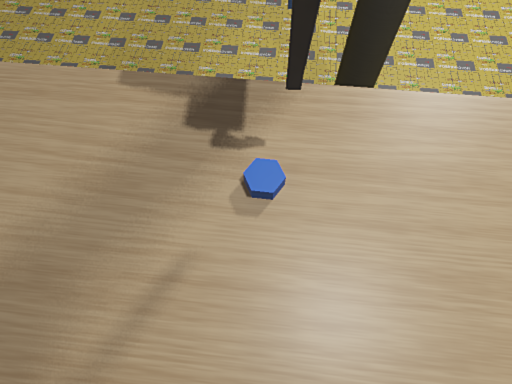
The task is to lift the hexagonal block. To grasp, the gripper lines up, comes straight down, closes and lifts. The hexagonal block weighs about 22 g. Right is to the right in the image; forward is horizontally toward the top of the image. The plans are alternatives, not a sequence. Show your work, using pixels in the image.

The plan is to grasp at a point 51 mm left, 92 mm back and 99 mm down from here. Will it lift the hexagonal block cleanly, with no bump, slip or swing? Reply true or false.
Open fingertips: (239, 221) and (245, 142)
Their height above the table: 8 mm
Way in: clear.
The fingers overlap it by 10 mm from their tips.
They meet a corner or a slope.
That's too steep for friction to hold.
Answer: false

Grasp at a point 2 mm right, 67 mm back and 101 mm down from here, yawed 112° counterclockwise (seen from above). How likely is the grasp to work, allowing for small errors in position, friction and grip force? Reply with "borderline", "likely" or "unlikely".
Open fingertips: (248, 173) and (329, 148)
Their height above the table: 7 mm
Way in: a finger hits the hexagonal block at (247, 167).
Answer: unlikely

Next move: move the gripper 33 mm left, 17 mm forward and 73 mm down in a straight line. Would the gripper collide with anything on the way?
Path of the gripper's tip: (293, 43) to (259, 86)
Height above the table: 108 mm to 35 mm
Nothing is in the way.
Answer: No

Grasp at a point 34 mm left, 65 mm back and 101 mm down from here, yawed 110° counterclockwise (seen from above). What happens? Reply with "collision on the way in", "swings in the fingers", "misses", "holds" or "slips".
Open fingertips: (216, 170) and (298, 148)
Their height above the table: 7 mm
Way in: clear.
The fingers overlap it by 11 mm from their tips.
They meet a corner or a slope.
That's too steep for friction to hold.
Answer: slips

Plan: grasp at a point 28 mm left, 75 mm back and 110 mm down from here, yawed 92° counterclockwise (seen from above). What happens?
Open fingertips: (220, 170) and (306, 171)
Their height above the table: -2 mm
Way in: a finger hits the table at (218, 174).
Answer: A finger hits the table on the way in.

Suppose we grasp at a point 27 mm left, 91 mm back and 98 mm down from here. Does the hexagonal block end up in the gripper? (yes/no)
Open fingertips: (262, 220) and (266, 141)
Their height above the table: 10 mm
Way in: clear.
The fingers overlap it by 8 mm from their tips.
Width at the pads: 39 mm
Once gripped, the pads press on it head-on.
Weight: about 22 g
Center of mass: (264, 178), 1 mm horizontally from the middle of where it's gripped
The pads can hold that.
Answer: yes

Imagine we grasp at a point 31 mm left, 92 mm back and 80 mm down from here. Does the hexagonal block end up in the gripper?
Open fingertips: (258, 215) and (263, 132)
Their height above the table: 27 mm
Way in: clear.
Between the pads: nothing. They close 9 mm short of it.
Answer: No

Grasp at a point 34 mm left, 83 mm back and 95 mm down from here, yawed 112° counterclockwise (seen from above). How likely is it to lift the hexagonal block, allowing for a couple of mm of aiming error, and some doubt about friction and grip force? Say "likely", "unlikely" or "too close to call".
Open fingertips: (214, 183) and (299, 157)
Their height above the table: 13 mm
Way in: clear.
The fingers overlap it by 5 mm from their tips.
Width at the pads: 39 mm
Once gripped, the pads press on it head-on.
Weight: about 22 g
Center of mass: (264, 178), 10 mm horizontally from the middle of where it's gripped
The pads can hold that.
Answer: likely
